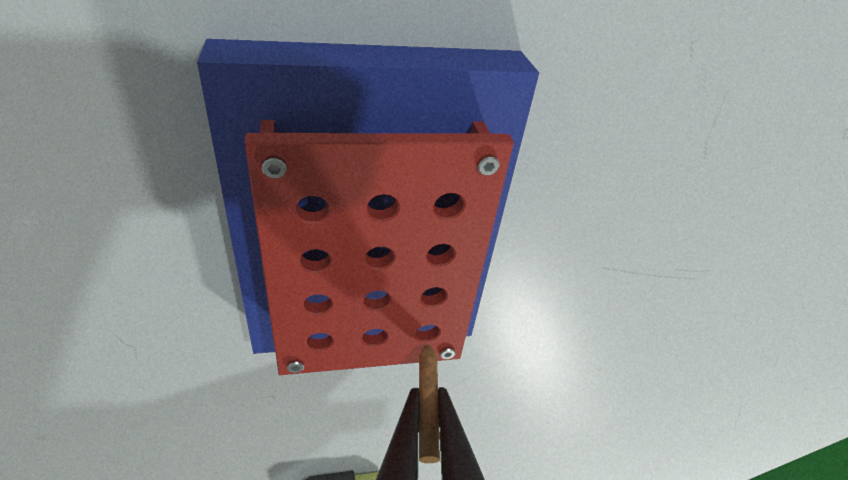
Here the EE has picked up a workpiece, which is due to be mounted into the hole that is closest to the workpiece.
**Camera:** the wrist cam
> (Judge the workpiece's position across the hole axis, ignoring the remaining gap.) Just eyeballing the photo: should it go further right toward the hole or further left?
It should go further right.

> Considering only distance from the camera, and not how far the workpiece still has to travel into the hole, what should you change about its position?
Move it closer to the camera

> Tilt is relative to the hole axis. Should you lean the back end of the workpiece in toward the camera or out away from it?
toward

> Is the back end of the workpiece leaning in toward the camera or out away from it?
away

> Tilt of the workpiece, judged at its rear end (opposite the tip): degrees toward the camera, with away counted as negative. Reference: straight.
-5°

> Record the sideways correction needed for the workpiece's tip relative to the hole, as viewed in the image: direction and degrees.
Left, 11°
